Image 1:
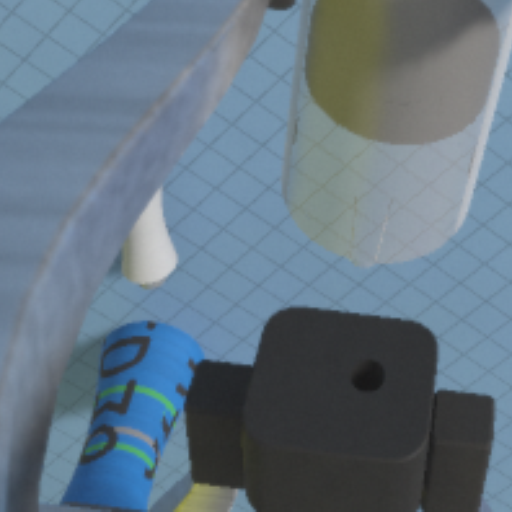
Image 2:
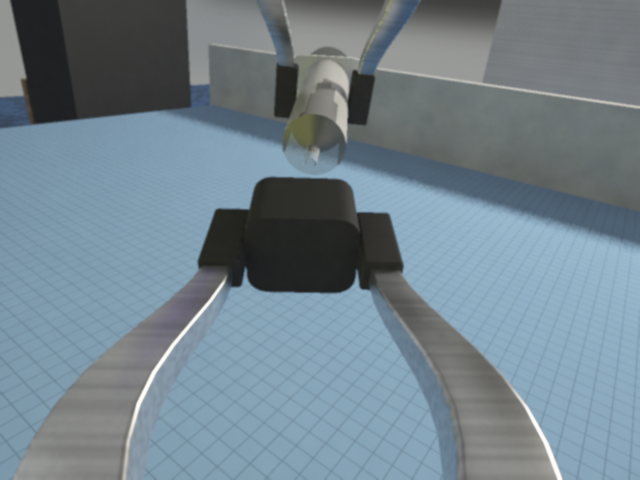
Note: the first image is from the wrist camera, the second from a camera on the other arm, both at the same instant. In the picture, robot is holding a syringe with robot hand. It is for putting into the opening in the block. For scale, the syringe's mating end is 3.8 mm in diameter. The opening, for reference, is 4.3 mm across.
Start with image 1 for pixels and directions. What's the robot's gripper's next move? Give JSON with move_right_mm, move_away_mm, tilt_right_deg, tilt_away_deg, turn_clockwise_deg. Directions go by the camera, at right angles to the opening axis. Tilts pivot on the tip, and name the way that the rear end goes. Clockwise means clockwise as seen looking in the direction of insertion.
{"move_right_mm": 1.4, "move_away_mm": 1.3, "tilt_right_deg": -5, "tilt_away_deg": 0, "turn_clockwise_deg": 0}
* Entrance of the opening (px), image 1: (367, 375)
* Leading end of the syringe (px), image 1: (363, 256)
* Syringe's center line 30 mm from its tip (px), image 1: (400, 60)
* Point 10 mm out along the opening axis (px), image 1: (371, 329)
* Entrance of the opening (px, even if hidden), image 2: (315, 216)
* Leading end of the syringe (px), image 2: (310, 162)
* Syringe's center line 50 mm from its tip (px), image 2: (321, 107)
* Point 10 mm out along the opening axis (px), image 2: (315, 195)
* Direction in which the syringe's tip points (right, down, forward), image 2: [-0.07, 0.57, -0.82]
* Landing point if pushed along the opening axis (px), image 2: (310, 210)
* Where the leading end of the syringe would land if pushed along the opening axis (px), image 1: (355, 385)
